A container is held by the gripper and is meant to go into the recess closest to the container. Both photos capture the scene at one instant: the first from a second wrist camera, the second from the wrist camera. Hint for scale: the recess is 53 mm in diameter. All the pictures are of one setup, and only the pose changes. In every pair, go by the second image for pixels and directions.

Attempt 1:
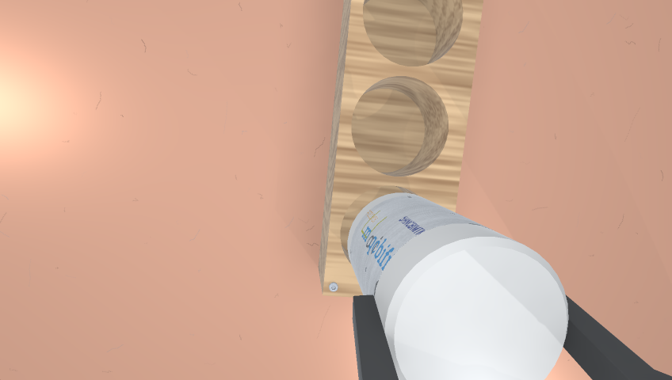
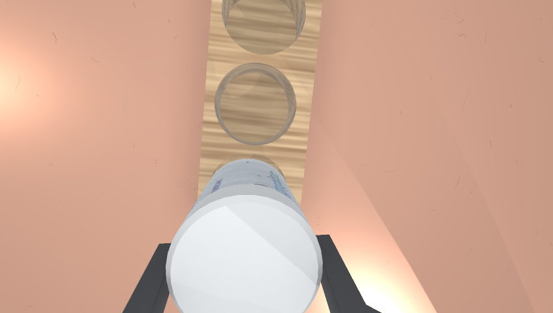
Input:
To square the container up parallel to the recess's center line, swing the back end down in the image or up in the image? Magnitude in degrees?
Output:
1.8° up
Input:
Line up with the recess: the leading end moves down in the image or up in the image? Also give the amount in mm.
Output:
0.1 mm down
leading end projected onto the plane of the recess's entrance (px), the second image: (247, 192)

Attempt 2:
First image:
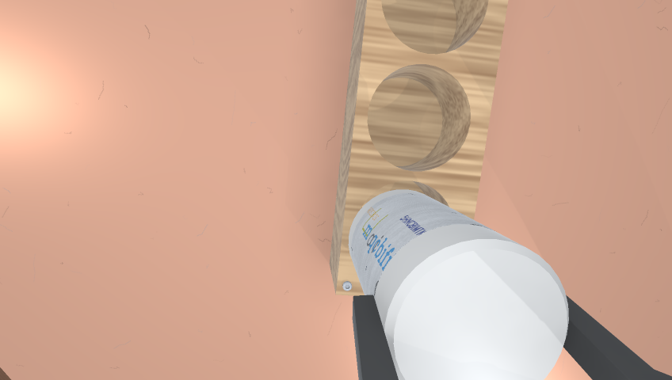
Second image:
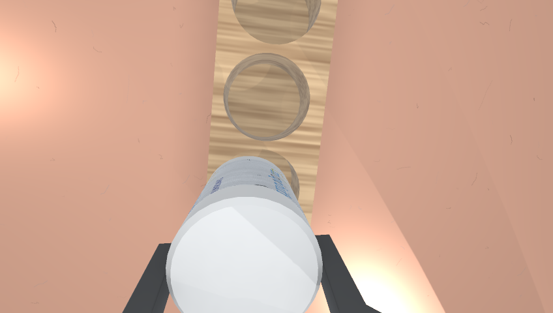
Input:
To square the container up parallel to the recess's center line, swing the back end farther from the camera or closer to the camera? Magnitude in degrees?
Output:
1.6° closer
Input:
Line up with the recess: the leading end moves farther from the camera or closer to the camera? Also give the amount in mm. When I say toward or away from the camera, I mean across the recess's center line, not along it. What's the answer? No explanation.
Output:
0.9 mm closer
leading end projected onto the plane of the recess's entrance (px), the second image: (248, 192)

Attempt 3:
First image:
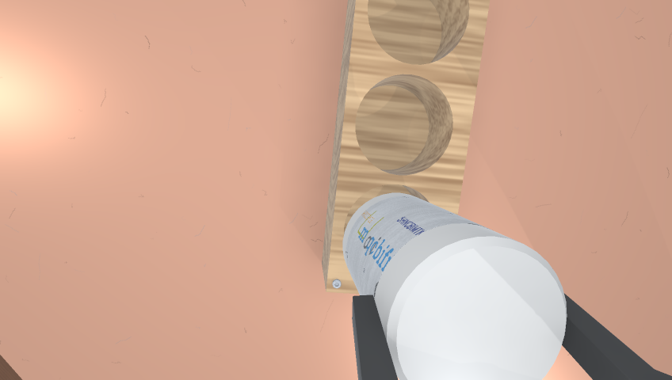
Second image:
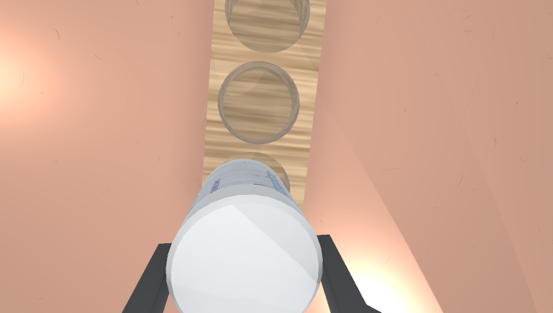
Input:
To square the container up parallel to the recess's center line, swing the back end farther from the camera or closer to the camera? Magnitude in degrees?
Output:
0.2° farther
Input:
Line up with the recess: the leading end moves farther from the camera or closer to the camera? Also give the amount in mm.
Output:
0.2 mm closer
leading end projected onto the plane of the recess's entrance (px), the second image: (244, 190)

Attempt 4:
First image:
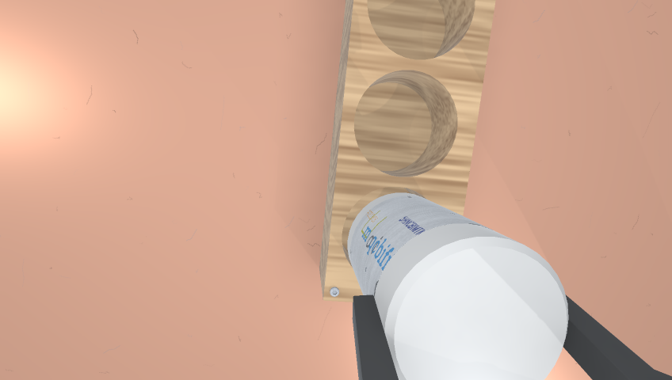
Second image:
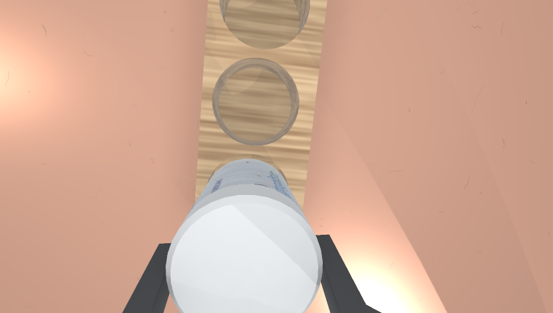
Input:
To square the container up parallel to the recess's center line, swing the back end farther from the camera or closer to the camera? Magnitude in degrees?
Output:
0.0°
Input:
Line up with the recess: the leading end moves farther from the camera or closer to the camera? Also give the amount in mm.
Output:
0.0 mm
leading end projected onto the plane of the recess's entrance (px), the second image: (247, 194)

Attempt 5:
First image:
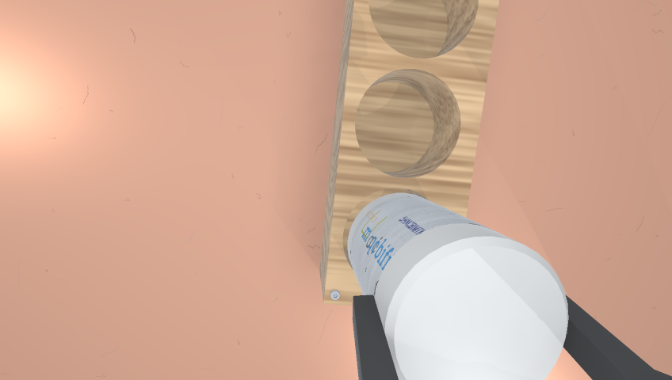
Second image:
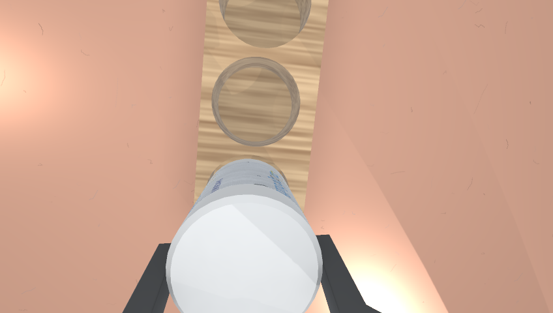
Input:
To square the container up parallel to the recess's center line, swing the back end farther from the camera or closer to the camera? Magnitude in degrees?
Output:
0.1° farther
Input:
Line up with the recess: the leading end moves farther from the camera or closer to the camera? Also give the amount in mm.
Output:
0.0 mm
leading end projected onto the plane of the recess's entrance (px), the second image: (247, 196)
